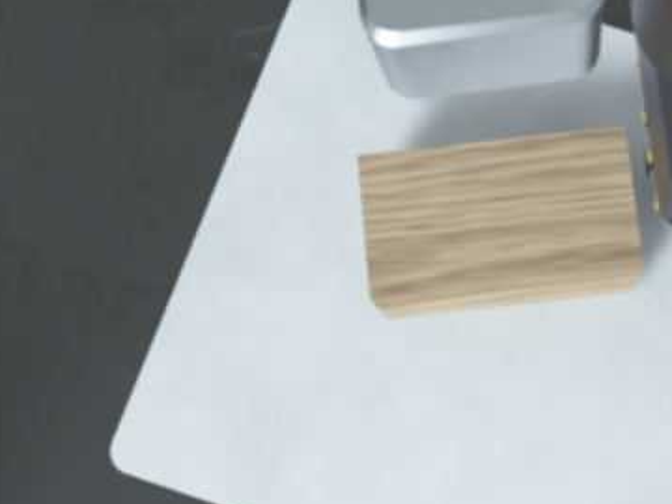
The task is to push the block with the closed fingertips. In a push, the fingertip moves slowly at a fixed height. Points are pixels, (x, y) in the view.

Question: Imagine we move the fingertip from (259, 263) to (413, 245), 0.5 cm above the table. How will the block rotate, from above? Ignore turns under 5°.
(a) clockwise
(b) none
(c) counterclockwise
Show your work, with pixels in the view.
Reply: In the view, it goes mostly right.
The center of mass is at (501, 226). Projected to the push's height, it's at (503, 235).
The push's line passes through the center of mass.
Pushing right, through the center of mass, slides it with almost no turn.
Answer: b
